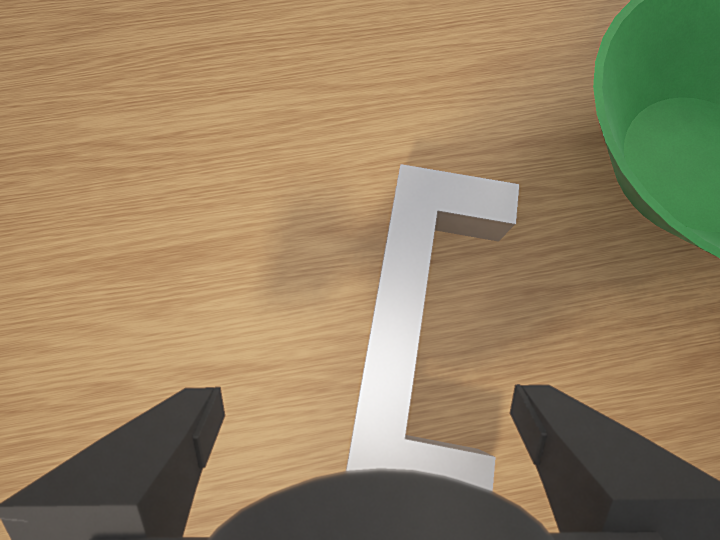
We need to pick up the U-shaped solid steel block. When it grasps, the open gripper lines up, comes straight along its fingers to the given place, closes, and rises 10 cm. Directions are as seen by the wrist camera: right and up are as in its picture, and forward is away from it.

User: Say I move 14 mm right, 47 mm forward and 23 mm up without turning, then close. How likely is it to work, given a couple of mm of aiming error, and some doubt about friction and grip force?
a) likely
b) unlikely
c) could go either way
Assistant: a

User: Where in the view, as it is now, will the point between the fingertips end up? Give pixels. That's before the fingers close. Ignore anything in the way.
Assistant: [400, 310]

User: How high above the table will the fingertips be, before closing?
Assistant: 8 mm

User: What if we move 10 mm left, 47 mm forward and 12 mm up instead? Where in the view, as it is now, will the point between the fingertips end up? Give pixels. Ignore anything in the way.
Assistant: [343, 335]

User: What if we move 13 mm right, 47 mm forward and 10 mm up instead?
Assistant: [397, 340]
